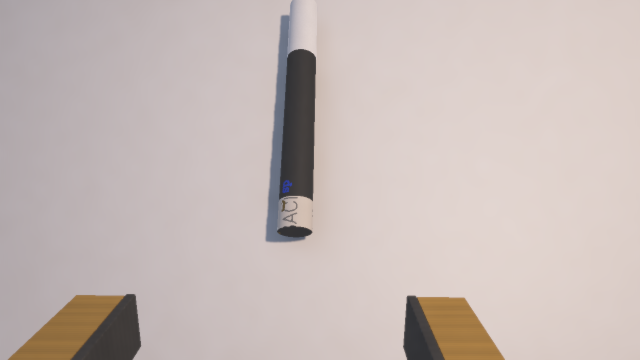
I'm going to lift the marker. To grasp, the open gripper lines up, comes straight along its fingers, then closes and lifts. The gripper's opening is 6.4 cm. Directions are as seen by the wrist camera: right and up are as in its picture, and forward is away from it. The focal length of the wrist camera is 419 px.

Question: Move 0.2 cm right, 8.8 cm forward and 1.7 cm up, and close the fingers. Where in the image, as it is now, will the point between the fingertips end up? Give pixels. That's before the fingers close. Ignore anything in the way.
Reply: [298, 217]

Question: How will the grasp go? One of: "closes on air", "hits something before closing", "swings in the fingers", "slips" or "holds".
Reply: holds
